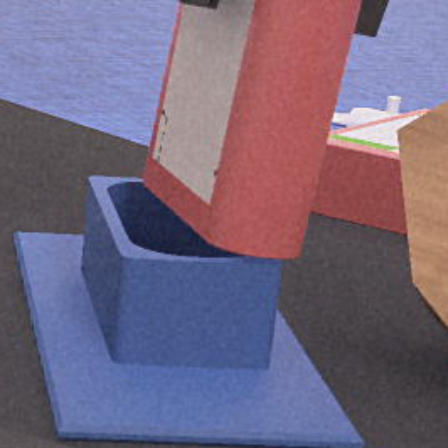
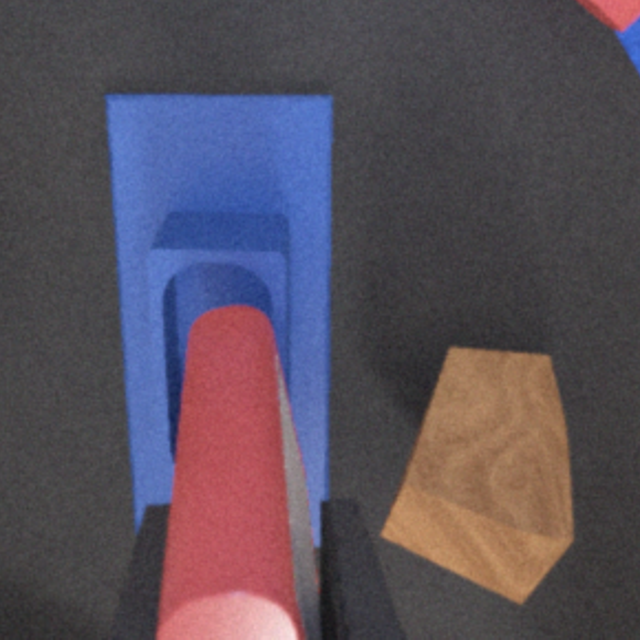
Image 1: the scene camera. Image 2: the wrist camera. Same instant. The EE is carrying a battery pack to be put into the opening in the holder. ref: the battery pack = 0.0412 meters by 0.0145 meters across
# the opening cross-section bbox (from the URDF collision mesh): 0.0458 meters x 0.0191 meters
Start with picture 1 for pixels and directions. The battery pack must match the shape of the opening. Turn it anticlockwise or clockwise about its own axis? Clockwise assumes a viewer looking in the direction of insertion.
clockwise
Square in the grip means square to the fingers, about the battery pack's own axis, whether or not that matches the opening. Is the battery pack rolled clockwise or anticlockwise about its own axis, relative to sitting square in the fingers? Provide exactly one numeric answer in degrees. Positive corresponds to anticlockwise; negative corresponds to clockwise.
11
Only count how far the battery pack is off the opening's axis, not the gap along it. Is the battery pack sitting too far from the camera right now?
No
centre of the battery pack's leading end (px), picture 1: (217, 217)
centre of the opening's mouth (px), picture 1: (178, 216)
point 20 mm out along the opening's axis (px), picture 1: (191, 86)
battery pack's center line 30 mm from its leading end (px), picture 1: (261, 19)
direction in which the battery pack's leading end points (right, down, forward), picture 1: [-0.18, 0.90, 0.39]
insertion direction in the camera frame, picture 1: [-0.07, 0.92, 0.40]
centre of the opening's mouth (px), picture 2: (219, 380)
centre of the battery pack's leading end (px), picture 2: (248, 408)
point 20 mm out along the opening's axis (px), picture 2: (202, 460)
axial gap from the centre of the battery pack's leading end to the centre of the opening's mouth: 1 mm
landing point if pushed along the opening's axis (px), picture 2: (249, 403)
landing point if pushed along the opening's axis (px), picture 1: (216, 226)
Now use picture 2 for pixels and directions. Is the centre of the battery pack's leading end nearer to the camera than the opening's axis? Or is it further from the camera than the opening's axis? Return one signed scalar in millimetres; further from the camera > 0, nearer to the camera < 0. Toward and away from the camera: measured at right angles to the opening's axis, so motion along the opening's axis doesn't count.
3
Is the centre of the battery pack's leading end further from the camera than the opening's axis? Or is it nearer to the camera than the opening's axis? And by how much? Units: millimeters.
further, 3 mm
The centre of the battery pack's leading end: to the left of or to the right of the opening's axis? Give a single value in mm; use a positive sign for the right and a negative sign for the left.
6
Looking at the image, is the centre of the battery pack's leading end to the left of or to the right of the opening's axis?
right
